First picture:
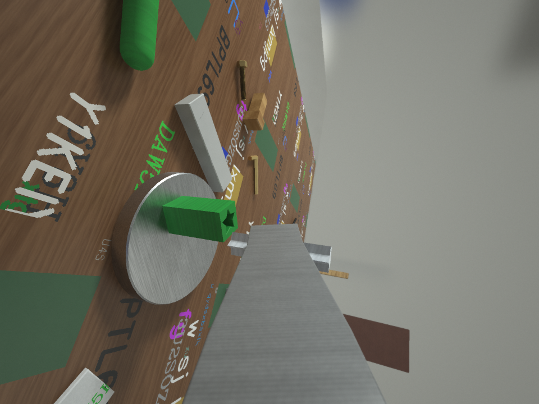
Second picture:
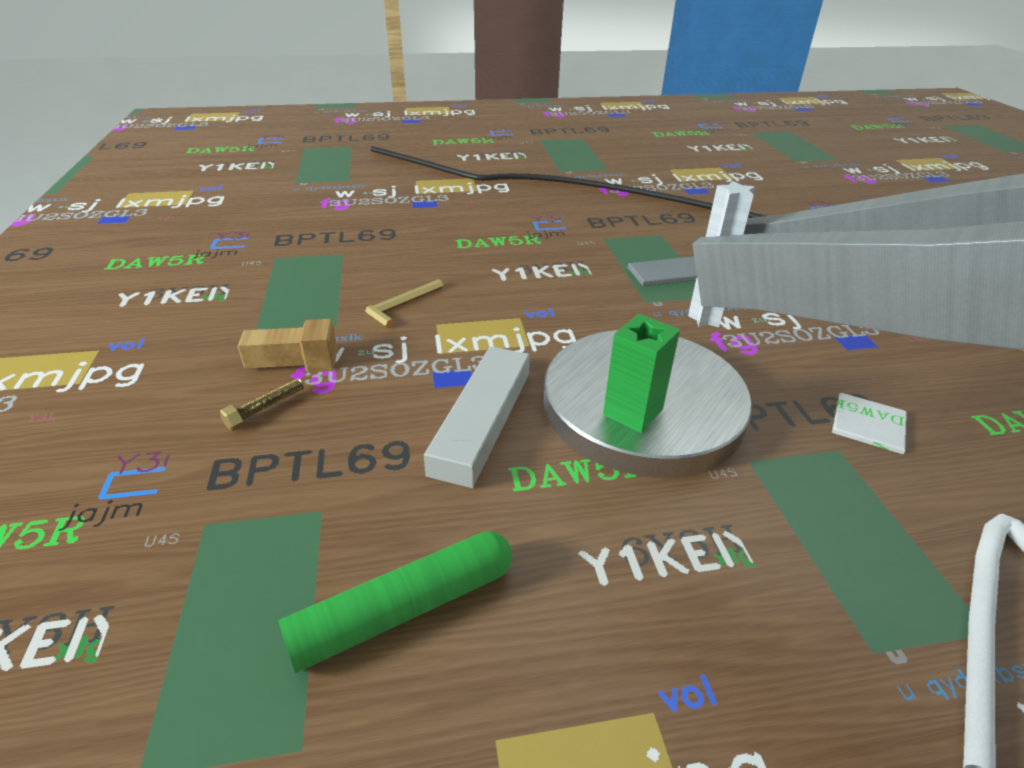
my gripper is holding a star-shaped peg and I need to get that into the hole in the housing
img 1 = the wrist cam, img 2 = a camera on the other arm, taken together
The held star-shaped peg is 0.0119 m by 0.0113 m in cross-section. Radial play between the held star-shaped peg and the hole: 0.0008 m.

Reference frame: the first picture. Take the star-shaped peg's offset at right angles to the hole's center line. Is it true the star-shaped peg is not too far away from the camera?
Yes
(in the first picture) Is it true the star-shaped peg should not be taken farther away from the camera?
No
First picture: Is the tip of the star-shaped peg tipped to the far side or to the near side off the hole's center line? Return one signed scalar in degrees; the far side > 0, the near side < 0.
0
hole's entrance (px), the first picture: (229, 220)
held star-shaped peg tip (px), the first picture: (233, 242)
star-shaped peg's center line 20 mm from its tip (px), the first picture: (269, 248)
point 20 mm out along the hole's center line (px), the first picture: (259, 224)
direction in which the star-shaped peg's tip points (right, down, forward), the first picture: [-0.94, -0.09, 0.34]
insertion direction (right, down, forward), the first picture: [-0.94, -0.09, 0.34]
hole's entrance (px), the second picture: (647, 331)
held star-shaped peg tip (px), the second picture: (705, 319)
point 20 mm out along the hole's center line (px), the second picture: (655, 287)
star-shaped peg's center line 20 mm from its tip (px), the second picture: (717, 269)
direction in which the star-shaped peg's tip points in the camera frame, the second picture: [-0.02, 0.79, 0.62]
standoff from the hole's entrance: 14.4 mm
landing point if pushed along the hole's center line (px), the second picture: (697, 351)
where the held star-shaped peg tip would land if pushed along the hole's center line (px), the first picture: (209, 238)
